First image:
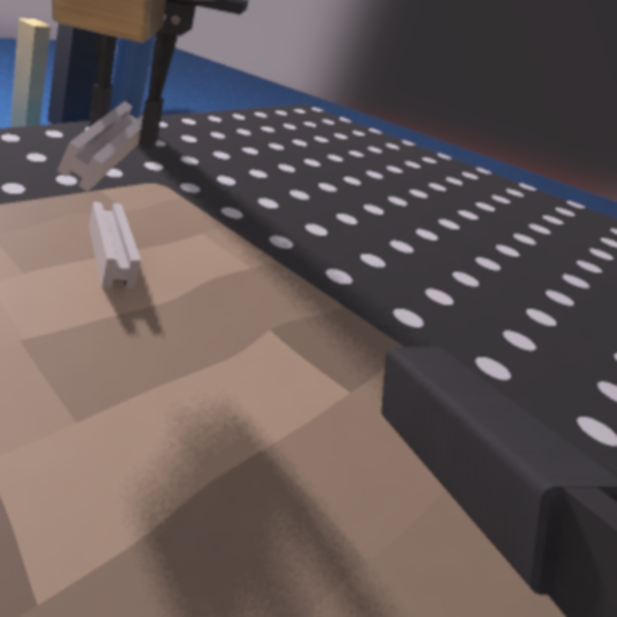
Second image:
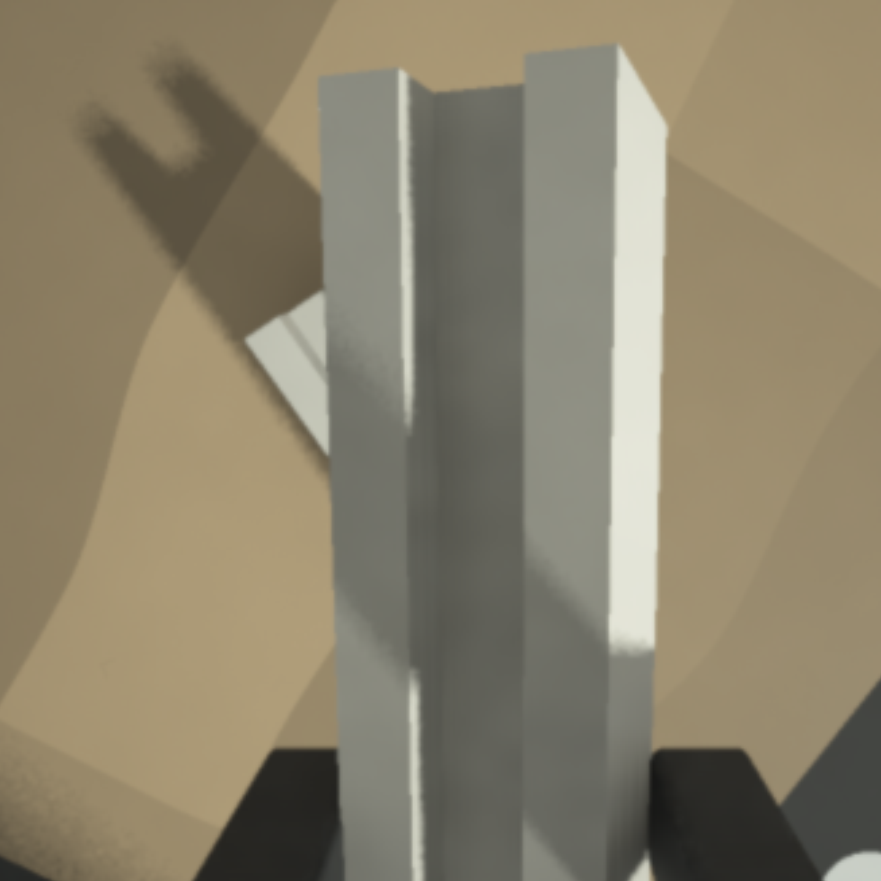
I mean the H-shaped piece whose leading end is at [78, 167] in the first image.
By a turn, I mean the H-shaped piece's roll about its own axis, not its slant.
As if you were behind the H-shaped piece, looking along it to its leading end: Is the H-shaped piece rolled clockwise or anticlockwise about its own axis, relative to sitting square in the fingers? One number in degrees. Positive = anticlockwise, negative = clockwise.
18

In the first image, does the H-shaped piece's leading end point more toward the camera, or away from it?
Toward

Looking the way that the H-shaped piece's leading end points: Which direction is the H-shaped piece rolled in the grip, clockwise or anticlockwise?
Anticlockwise
